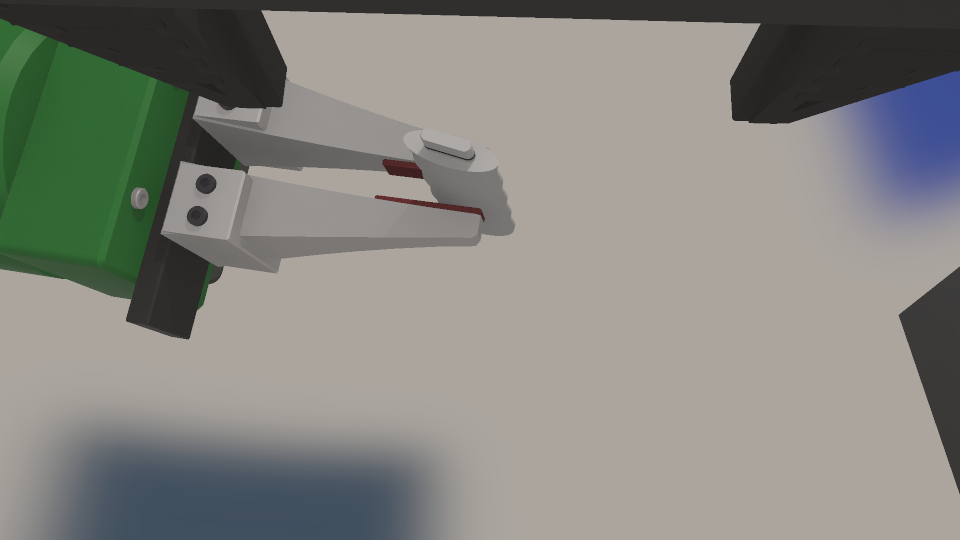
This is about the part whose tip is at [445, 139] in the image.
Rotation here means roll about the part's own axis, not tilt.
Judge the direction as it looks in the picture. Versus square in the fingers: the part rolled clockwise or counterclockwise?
clockwise
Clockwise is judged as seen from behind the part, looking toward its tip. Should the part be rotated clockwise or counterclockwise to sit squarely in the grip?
clockwise
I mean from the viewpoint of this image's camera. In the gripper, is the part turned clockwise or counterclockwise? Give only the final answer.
clockwise
